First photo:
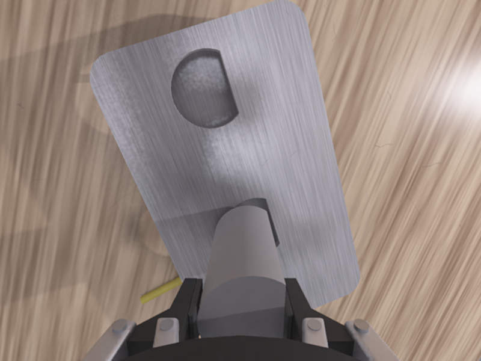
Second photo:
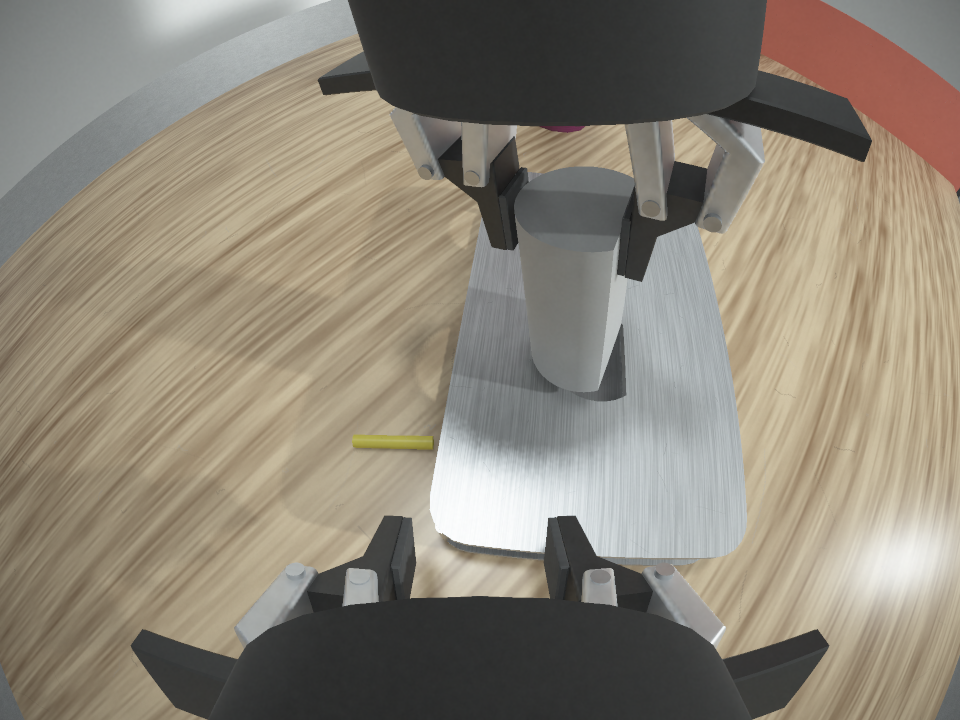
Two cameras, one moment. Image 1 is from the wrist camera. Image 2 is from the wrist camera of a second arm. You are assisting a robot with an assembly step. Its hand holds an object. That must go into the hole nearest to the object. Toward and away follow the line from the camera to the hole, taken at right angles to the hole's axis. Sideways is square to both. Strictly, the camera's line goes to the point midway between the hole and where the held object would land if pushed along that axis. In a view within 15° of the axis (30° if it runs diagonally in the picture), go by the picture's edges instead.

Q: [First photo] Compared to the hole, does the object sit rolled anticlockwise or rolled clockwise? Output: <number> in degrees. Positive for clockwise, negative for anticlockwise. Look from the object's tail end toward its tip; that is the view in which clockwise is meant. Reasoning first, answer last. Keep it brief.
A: Across its tip, its midline runs from (221, 236) to (272, 236)
Matched to the hole, that would run from (223, 243) to (271, 228)
So it's rolled about 18° clockwise
So: 18
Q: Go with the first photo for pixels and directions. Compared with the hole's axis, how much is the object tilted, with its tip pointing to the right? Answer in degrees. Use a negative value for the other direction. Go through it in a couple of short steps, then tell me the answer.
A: Tip at (247, 236)
50 mm back along its center line: (250, 288)
If it were straight, that would be at (269, 287)
The difference has a component of 17.6 px to the left
At about 2.24 px/mm, that's 17.6 / 2.24 = 7.9 mm
Its tail end leans asin(7.9 / 50) = 9° that way, so its tip points to the right
So: 9
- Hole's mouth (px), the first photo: (255, 228)
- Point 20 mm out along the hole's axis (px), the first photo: (263, 243)
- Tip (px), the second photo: (582, 347)
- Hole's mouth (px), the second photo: (596, 355)
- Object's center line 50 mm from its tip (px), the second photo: (586, 254)
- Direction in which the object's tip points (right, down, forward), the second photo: [0.16, 0.55, 0.82]
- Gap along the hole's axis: 5.0 mm
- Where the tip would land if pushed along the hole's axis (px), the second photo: (579, 353)
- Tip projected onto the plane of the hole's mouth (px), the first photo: (245, 232)
